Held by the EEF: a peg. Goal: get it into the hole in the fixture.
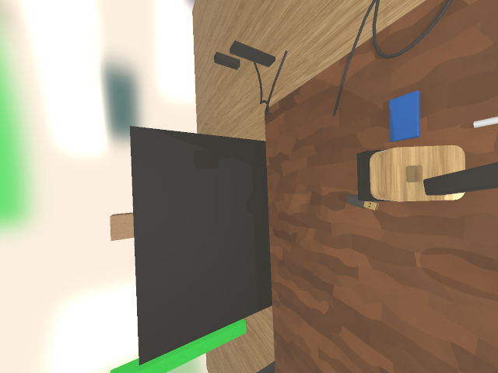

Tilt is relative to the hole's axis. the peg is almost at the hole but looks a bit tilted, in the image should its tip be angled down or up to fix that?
its tip should be angled up.
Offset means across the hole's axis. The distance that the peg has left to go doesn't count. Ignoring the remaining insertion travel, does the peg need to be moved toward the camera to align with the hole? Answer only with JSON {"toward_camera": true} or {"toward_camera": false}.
{"toward_camera": true}
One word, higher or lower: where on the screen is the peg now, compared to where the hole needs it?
lower
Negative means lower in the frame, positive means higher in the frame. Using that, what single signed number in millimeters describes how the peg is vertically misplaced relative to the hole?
-8.9 mm
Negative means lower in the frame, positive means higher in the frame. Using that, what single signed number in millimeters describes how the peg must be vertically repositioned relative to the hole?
+8.9 mm
